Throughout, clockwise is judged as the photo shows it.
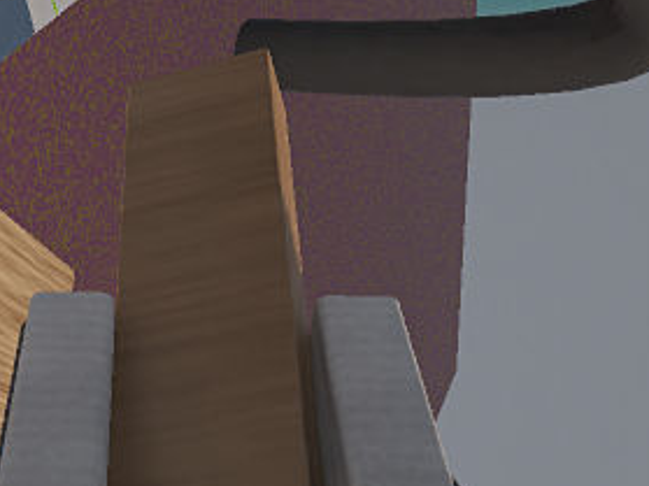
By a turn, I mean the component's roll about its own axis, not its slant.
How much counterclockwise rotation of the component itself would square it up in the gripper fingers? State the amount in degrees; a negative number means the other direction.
-19.0

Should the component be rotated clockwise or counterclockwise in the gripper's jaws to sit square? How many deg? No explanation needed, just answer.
clockwise, 19.0 deg
